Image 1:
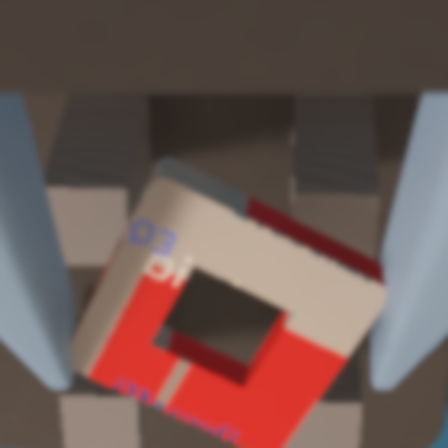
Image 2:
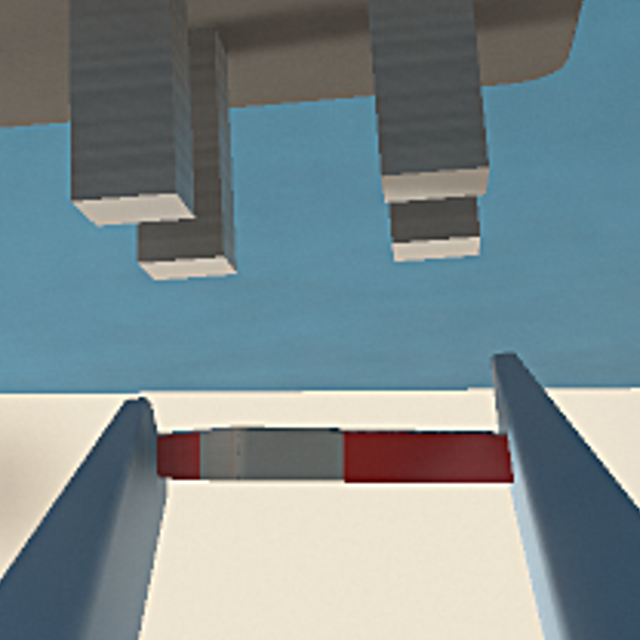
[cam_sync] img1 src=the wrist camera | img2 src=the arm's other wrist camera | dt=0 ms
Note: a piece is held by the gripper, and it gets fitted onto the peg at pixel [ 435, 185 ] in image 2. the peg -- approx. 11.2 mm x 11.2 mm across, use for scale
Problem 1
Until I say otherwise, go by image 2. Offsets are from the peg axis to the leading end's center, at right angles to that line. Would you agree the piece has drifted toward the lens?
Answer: Yes

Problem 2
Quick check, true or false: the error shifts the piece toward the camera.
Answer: True

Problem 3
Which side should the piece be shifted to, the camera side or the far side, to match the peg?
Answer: The far side, 3.8 mm.

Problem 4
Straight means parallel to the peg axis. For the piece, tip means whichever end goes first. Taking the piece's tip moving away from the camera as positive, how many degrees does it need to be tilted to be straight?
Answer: 3°

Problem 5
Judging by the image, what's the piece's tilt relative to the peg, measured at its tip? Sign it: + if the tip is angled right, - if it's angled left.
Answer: 4°

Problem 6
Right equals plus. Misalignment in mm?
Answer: -13.2 mm
